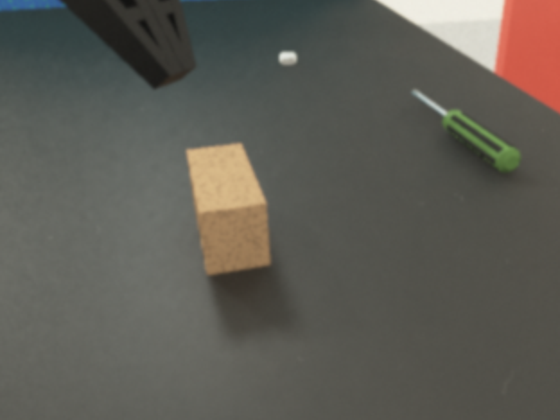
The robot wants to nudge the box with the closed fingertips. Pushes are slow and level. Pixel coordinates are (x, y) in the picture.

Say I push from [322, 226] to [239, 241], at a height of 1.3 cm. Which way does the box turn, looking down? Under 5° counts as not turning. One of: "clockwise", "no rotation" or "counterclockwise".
clockwise
